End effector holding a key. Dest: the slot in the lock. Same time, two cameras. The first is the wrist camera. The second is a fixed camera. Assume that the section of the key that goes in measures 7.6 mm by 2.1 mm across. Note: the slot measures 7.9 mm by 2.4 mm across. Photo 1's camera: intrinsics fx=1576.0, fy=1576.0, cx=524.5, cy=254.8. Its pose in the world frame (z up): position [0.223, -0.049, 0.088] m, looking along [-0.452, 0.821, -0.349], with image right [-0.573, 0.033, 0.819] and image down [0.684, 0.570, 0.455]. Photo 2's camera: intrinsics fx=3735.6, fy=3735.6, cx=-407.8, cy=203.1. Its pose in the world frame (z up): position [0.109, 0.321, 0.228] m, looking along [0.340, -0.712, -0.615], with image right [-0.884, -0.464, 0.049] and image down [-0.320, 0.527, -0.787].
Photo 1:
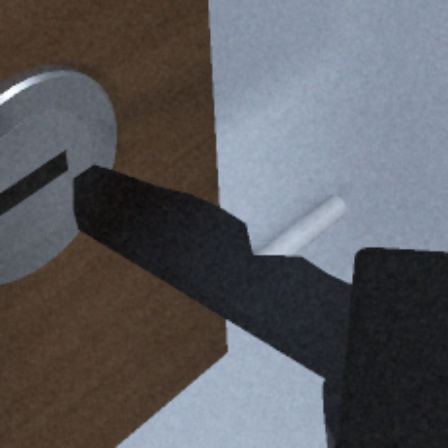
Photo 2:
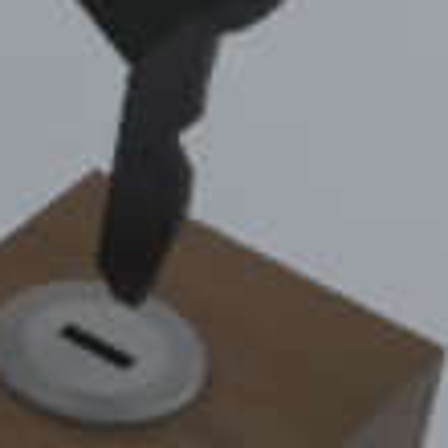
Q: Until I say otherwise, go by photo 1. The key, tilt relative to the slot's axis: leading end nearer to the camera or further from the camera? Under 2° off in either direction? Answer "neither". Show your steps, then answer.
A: Leading end at (86, 180)
20 mm back along its center line: (260, 283)
If it were straight, that would be at (268, 291)
The difference has a component of 10.4 px nearer to the camera
At about 6.01 px/mm, that's 10.4 / 6.01 = 1.7 mm
Its tail end leans asin(1.7 / 20) = 5° that way, so its leading end points further from the camera
Final answer: Further
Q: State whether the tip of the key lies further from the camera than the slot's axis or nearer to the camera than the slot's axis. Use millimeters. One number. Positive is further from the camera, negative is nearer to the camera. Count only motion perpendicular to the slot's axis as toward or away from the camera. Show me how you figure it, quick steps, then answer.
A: Photo 1: leading end at (86, 180), slot at (32, 182)
Photo 2: leading end at (131, 300), slot at (96, 347)
Let g be the gap along the axis, d the offset away from photo 1's camera, and s the offset downward in photo 1
s ≈ -2.5 mm
In photo 1 it looks 3.5 mm out along the axis: 0.8 g + 0.6 d + 0.01 s = 3.5
In photo 2 it looks 4.9 mm out along the axis: 0.77 g - 0.63 d - 0.07 s = 4.9
Solving: g = 5.2 mm, d = -1.1 mm
Final answer: -1.1
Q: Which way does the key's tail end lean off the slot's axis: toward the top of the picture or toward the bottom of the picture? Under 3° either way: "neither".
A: neither
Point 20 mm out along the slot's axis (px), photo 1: (207, 291)
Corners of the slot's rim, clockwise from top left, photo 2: (55, 334), (69, 322), (138, 360), (124, 371)
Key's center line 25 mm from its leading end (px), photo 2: (172, 70)
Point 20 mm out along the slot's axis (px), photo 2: (125, 178)
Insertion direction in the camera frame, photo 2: [-0.05, 0.79, 0.61]
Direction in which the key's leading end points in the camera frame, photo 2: [-0.07, 0.84, 0.55]
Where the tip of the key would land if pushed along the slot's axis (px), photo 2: (123, 342)
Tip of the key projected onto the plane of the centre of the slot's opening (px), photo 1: (41, 154)
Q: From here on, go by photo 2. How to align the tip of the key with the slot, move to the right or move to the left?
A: Left
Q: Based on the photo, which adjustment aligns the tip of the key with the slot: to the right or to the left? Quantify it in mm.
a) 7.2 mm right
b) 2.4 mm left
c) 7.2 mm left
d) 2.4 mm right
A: b
